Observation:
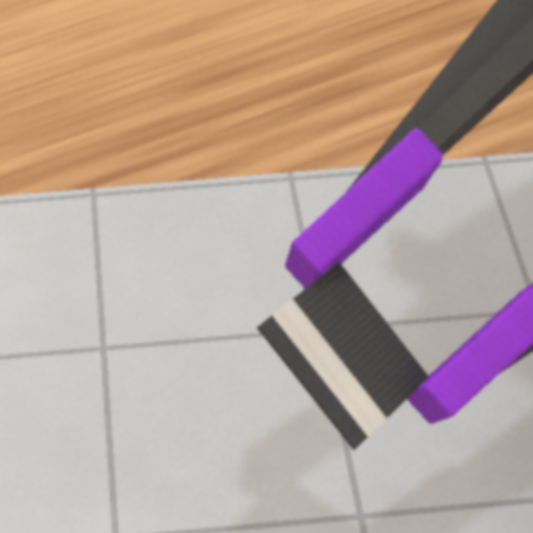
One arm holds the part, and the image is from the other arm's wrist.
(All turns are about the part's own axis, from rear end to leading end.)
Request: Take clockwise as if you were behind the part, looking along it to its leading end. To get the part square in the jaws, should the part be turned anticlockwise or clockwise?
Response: Clockwise
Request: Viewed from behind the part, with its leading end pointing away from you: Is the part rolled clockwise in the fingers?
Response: No
